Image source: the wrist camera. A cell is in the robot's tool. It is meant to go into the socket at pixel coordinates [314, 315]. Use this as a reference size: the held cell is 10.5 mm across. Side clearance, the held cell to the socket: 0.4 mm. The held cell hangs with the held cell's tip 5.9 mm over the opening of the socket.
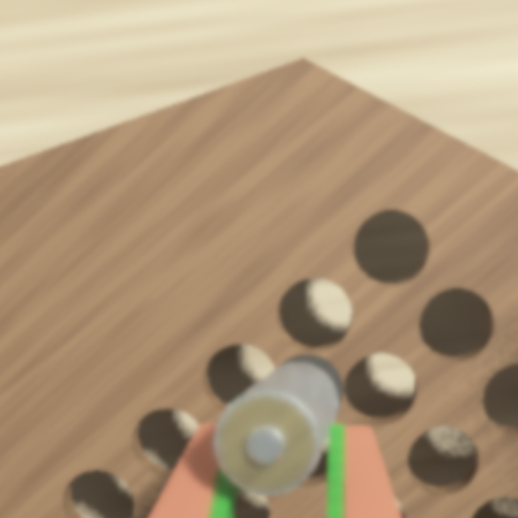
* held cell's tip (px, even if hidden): (307, 389)
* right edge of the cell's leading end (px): (342, 389)
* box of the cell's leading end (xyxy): [273, 355, 342, 423]
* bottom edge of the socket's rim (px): (314, 352)
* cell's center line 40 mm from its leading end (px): (272, 436)
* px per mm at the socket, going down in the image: 6.7
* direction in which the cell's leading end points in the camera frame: [0.05, -0.14, 0.99]
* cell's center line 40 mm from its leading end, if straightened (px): (292, 474)
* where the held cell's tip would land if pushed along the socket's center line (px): (309, 381)

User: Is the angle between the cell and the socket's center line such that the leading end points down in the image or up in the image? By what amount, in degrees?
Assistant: down, 6°

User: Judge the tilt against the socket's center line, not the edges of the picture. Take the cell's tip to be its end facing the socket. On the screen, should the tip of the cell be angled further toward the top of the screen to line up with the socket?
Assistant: Yes

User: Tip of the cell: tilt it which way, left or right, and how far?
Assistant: 3° to the left

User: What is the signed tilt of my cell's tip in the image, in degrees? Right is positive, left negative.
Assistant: 3°

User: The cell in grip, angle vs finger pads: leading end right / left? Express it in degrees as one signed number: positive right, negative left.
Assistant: 3

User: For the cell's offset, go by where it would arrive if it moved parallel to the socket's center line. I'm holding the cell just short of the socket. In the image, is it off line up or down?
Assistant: down

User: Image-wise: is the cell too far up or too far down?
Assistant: Too far down
